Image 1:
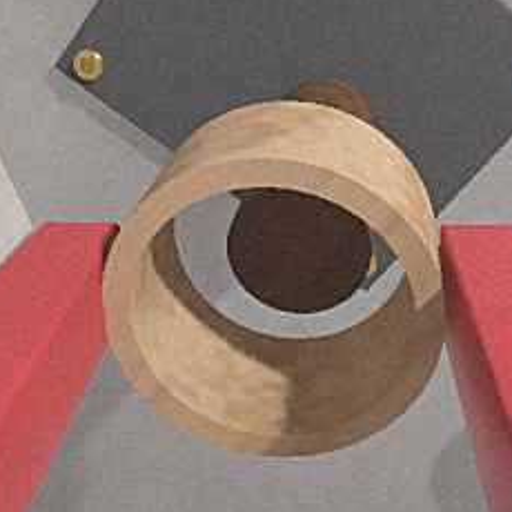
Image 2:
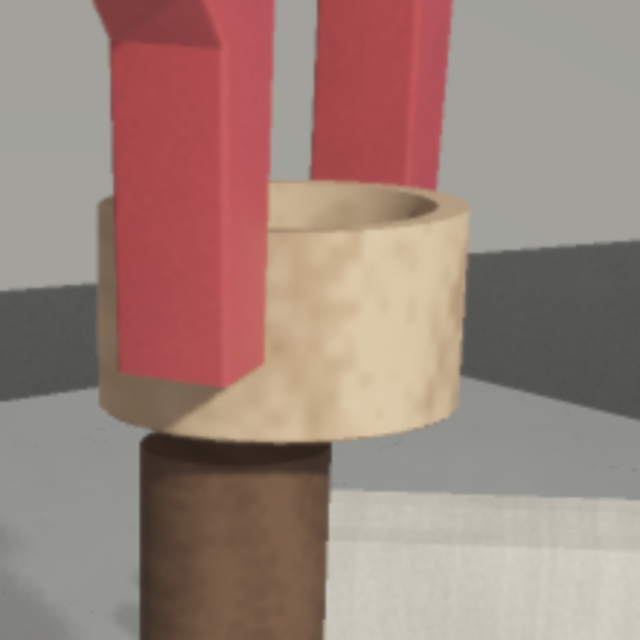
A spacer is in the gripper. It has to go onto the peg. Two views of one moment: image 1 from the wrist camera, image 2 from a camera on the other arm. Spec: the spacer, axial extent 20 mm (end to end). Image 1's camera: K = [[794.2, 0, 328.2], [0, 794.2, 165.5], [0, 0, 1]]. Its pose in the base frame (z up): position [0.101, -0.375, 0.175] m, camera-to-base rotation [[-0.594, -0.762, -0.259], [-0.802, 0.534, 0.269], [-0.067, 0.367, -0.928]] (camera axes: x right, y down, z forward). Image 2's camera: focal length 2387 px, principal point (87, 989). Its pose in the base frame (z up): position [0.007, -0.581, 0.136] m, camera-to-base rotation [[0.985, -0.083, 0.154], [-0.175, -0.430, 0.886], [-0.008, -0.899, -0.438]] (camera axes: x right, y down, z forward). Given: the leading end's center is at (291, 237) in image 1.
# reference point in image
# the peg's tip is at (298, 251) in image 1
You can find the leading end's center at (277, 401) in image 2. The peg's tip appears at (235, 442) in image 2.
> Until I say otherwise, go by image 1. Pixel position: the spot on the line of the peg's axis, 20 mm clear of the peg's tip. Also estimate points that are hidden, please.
(280, 332)
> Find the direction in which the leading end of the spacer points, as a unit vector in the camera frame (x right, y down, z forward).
[0.07, -0.37, 0.93]
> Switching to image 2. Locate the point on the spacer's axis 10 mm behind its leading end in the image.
(279, 303)
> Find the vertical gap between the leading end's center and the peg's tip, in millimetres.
5
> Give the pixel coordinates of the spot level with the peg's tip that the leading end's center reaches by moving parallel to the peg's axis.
(276, 446)
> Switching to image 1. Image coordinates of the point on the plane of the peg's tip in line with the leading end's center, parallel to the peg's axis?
(295, 221)
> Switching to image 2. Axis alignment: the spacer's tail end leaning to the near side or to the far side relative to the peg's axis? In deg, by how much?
0°
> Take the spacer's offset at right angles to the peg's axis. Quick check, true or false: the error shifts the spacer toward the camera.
True
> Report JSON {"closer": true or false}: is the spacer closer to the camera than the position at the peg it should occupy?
{"closer": true}
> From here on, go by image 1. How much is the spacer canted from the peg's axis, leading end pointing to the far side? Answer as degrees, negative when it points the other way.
0
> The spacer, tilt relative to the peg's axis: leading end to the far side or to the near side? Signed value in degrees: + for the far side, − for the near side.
0
